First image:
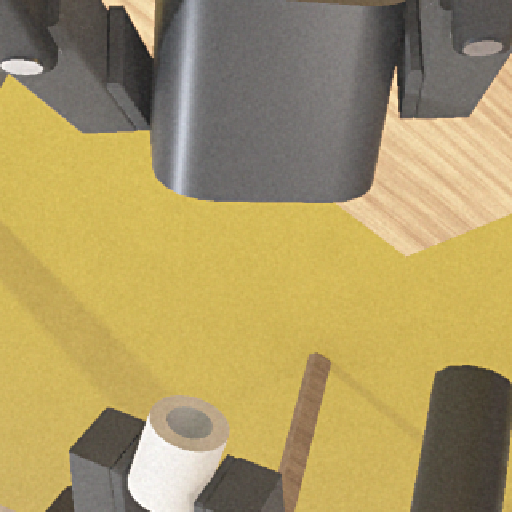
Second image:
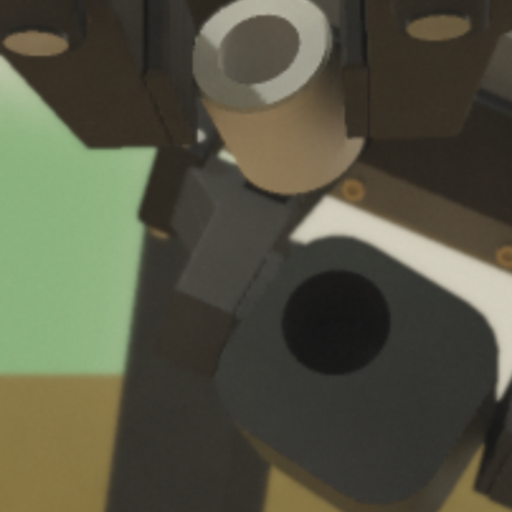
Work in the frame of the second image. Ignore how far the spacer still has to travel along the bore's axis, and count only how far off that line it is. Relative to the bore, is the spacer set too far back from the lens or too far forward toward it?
Too far back from the lens, 5.8 mm.
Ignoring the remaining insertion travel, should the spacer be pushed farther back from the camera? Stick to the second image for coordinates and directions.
No.
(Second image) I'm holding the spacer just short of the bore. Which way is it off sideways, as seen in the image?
Right.
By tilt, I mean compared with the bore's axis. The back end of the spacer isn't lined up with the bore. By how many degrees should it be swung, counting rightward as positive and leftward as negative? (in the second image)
+5°
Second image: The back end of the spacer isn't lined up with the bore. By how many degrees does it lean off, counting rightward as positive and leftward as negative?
-5°
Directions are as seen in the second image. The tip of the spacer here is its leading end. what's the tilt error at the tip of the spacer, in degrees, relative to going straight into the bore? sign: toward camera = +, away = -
+13°
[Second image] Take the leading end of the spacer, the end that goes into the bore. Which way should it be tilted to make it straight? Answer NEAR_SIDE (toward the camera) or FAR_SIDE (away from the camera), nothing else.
FAR_SIDE
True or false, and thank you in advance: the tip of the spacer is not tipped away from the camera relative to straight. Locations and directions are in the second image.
True
